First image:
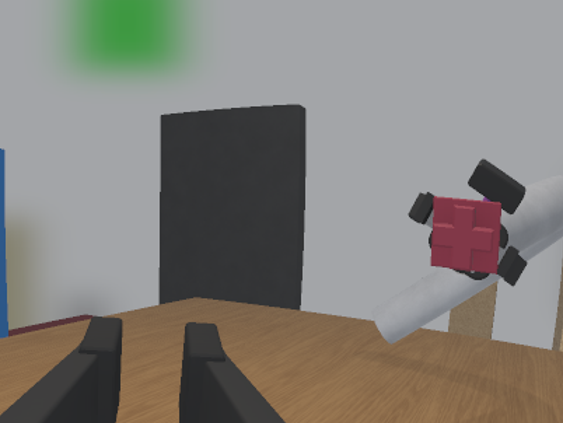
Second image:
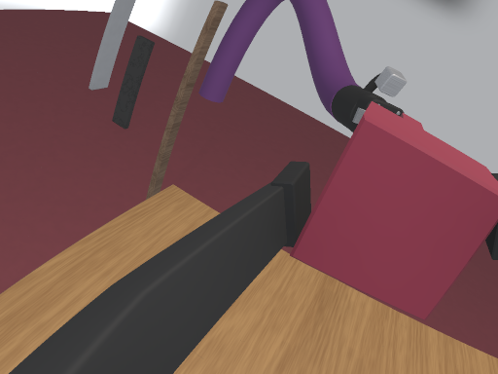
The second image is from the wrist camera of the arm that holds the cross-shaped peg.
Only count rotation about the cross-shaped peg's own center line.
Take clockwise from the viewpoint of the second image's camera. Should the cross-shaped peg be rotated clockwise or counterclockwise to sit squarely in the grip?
Counterclockwise

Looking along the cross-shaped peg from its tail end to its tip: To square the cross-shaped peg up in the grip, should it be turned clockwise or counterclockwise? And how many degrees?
Counterclockwise, 26.5°

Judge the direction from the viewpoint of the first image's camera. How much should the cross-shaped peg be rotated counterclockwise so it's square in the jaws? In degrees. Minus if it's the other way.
-26.5

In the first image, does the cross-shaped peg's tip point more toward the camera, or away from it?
Toward

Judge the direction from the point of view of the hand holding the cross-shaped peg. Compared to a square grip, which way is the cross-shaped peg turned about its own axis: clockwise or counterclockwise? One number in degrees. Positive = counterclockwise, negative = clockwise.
-26.5
